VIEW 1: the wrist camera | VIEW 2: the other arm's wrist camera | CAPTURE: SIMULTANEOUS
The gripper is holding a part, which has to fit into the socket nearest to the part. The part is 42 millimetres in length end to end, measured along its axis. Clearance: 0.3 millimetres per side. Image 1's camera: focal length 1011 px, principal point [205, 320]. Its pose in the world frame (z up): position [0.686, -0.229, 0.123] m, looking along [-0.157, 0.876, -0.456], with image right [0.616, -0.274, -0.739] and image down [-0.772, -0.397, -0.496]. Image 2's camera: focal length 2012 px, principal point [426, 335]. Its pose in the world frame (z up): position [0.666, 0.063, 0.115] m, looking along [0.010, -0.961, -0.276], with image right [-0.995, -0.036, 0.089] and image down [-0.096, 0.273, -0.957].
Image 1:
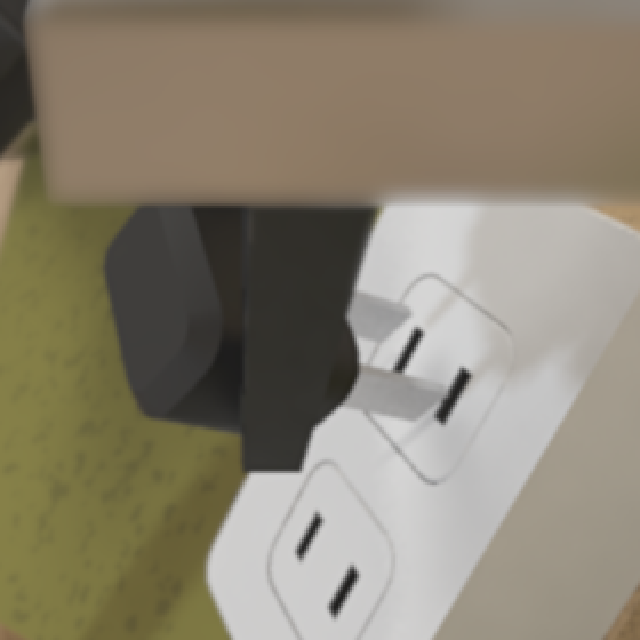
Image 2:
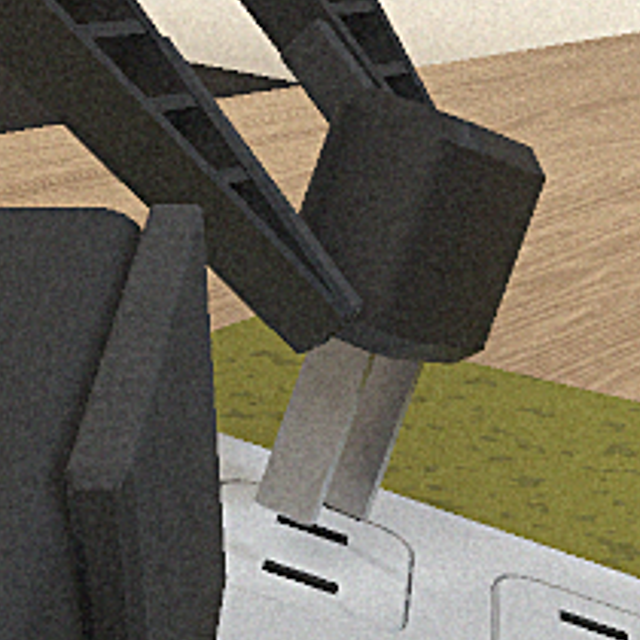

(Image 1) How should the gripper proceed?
Swing the part's rear end 3.0° toward the top of the picture and 10.3° away from the viewer, pivoting on its tip. Roll it 24.8° anticlockwise, as seen from its rear end. Move the part 1 mm toward the bottom of the picture and 1 mm away from the viewer. Then guide it straight in.
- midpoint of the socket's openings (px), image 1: [429, 373]
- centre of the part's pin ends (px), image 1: [413, 363]
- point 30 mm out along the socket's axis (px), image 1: [233, 306]
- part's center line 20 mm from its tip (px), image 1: [296, 332]
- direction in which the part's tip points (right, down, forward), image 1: [0.80, 0.21, 0.56]
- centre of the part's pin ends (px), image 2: [311, 513]
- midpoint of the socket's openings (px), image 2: [306, 552]
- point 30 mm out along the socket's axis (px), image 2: [407, 278]
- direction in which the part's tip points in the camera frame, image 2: [-0.34, 0.94, 0.09]
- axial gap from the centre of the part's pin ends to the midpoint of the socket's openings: 4 mm
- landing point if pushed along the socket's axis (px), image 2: [299, 545]
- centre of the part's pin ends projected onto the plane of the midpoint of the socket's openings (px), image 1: [436, 371]
